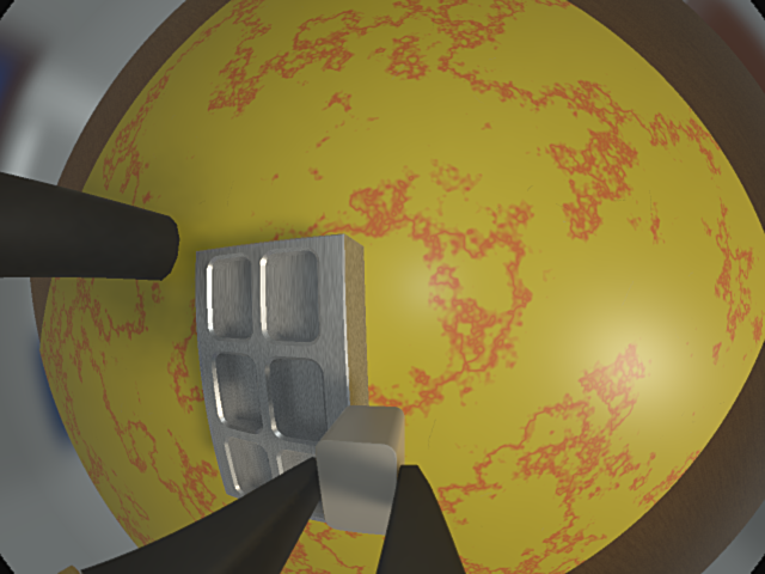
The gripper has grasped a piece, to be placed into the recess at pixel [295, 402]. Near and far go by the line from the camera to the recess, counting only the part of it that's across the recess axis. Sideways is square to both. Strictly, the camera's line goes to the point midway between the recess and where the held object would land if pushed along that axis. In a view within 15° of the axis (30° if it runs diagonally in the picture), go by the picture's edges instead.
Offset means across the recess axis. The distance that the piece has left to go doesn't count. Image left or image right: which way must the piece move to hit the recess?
Image left

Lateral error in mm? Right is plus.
46.8 mm

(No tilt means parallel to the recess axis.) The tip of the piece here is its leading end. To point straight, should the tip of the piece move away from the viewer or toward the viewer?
toward

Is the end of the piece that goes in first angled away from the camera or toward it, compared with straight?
away
